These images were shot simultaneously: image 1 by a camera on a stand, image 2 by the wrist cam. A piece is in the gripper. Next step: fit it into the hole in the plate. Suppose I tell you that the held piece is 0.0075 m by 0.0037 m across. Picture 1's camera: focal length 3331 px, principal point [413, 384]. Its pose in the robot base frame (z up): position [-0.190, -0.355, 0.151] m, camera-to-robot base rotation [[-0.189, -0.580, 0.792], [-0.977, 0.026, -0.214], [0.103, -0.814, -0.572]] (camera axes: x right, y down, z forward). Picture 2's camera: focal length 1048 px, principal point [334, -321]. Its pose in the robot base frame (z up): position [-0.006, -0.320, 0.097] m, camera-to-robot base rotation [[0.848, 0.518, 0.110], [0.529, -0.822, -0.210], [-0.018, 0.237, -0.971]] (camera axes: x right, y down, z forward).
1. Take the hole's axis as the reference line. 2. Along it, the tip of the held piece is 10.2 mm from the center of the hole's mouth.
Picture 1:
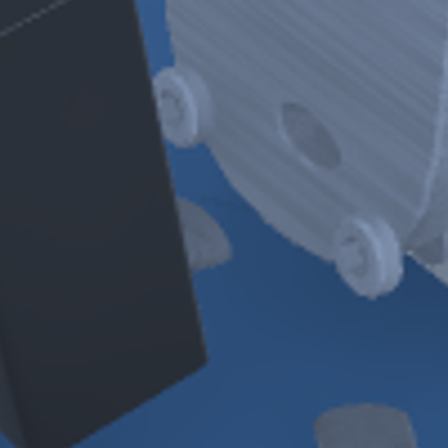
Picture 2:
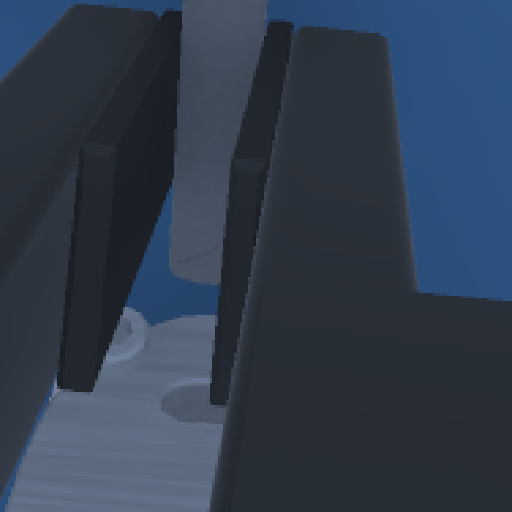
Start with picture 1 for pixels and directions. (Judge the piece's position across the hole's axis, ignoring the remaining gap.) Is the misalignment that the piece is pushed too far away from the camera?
Yes

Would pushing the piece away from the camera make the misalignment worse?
Yes

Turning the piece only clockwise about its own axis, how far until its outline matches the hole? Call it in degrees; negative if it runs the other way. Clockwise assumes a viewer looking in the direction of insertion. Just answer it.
-1

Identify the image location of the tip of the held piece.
[203, 230]

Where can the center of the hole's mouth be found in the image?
[307, 138]

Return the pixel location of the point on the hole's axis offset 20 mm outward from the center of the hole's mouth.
[93, 204]

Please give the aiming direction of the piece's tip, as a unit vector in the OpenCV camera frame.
[0.78, -0.29, 0.55]

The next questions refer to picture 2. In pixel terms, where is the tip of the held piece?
[207, 268]

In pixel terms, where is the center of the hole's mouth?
[204, 401]

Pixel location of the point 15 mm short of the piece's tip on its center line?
[216, 132]

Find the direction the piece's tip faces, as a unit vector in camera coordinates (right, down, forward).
[-0.08, 0.97, 0.24]

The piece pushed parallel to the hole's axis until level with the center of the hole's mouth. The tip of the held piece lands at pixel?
[201, 355]

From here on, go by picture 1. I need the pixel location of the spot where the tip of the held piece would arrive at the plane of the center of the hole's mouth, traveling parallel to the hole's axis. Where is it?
[309, 196]
